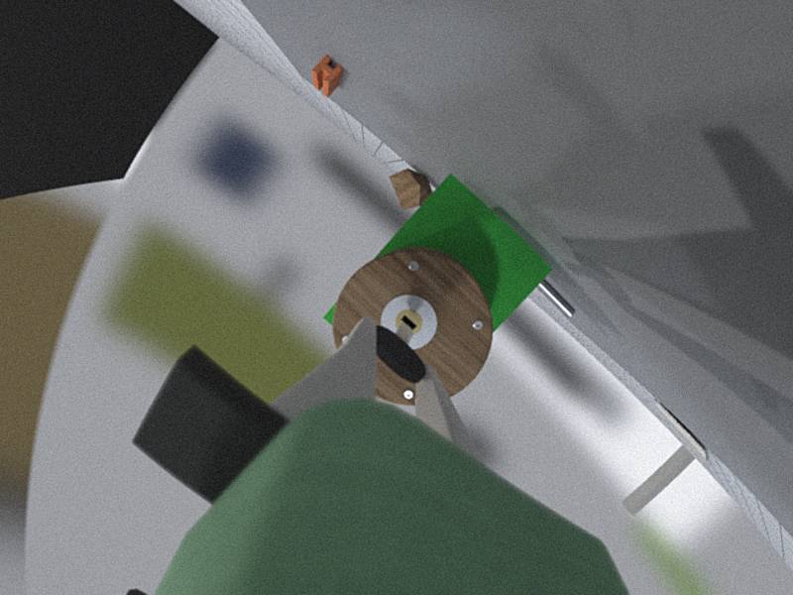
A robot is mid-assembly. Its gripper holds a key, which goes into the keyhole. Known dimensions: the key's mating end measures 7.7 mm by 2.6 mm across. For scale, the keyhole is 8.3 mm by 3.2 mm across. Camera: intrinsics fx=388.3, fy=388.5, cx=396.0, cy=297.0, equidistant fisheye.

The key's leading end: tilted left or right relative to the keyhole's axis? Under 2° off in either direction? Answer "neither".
neither
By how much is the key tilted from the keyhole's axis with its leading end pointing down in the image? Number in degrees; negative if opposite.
0
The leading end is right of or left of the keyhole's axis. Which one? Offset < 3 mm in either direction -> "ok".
ok
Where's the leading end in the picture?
(406, 328)
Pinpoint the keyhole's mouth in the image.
(408, 322)
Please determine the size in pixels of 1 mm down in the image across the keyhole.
1.9
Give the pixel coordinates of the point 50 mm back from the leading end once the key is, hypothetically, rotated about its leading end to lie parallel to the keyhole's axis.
(394, 363)
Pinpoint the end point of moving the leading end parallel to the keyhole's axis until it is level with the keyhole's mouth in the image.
(408, 322)
